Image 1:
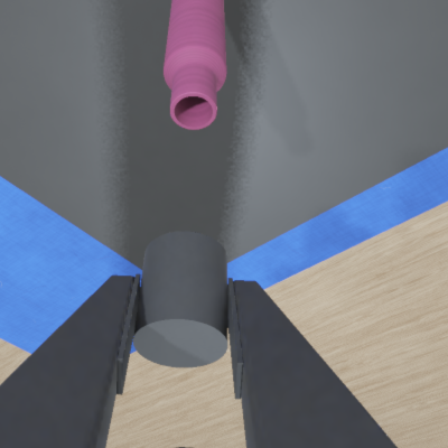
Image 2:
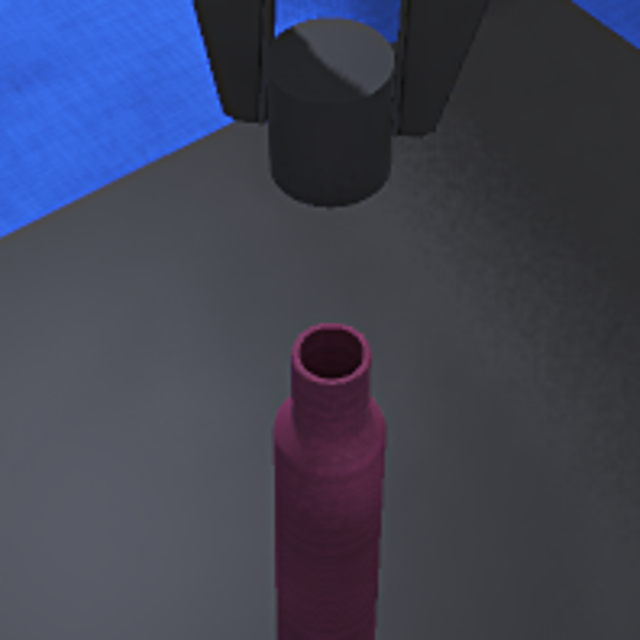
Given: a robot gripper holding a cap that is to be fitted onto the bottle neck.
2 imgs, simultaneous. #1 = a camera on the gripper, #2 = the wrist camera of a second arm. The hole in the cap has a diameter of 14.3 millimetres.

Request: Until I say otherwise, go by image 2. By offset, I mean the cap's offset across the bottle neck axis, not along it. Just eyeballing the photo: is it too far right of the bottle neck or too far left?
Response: It's too far left.

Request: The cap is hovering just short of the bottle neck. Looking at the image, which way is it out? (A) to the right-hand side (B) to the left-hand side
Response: B

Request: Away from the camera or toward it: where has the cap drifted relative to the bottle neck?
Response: Toward it

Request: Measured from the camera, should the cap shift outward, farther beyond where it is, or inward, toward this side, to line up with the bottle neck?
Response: Outward

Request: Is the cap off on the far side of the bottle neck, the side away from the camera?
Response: No
